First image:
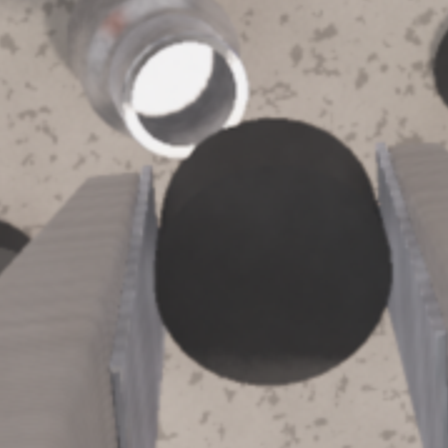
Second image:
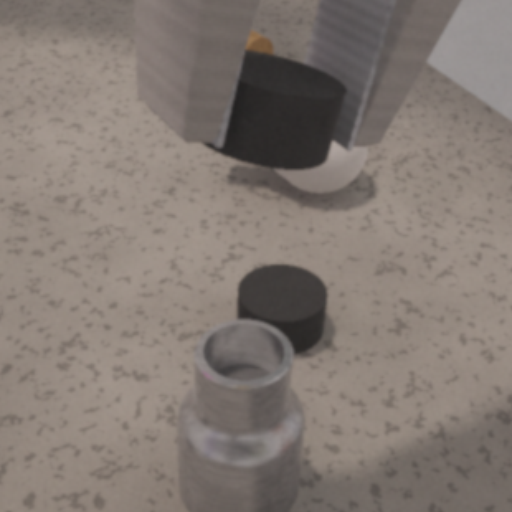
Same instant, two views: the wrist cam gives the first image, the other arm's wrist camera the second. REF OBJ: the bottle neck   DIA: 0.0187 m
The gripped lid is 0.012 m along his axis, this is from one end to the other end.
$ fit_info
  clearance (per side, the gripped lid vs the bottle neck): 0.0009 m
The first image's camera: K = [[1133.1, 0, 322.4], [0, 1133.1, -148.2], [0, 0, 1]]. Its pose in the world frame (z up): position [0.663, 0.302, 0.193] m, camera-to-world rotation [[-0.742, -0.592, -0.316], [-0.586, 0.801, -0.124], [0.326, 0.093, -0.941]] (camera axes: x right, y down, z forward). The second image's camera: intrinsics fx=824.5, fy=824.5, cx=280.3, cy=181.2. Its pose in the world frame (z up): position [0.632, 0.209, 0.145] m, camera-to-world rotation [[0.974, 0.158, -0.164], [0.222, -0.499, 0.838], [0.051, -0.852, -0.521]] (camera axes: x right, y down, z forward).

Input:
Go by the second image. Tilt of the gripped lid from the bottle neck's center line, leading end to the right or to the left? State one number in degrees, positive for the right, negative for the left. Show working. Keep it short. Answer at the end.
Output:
Leading end at (257,140)
10 mm back along its center line: (272,81)
If it were straight, that would be at (260,83)
The difference has a component of 12.4 px to the right
At about 6.47 px/mm, that's 12.4 / 6.47 = 1.9 mm
Its tail end leans asin(1.9 / 10) = 11° that way, so its leading end points to the left
Final answer: -11
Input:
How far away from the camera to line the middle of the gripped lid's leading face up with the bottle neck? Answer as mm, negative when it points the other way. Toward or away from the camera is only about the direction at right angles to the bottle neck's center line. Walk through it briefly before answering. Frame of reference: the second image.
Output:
The second image: leading end at (257,140), bottle neck at (244,351)
The first image: leading end at (269,218), bottle neck at (186,96)
Let g be the gap along the axis, d the offset away from the second image's camera, and s the offset to the right in the second image
s ≈ 0.9 mm
In the second image it looks 33.0 mm out along the axis: 0.73 g + 0.68 d = 33.0
In the first image it looks -0.4 mm across the axis (right is positive): -0.85 d - 0.53 s = -0.4
Solving: g = 45.3 mm, d = -0.1 mm
Final answer: 0.1
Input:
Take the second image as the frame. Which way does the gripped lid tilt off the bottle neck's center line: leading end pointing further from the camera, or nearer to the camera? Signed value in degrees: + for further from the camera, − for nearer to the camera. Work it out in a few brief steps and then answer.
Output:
If it were straight, the gripped lid would be seen about 61° from end-on
It's seen about 71° from end-on
Its tail end leans 71 - 61 = 10° further from the camera, so its leading end points nearer to the camera
Final answer: -10
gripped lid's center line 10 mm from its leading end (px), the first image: (273,268)
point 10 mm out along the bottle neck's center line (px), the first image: (202,117)
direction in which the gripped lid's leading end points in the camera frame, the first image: [-0.09, -0.17, 0.98]
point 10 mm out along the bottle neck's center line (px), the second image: (245,310)
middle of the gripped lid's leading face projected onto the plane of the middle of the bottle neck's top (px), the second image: (249,351)
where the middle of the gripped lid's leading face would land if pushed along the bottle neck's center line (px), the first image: (180,93)
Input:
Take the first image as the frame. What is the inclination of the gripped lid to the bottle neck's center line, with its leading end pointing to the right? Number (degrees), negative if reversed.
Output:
14
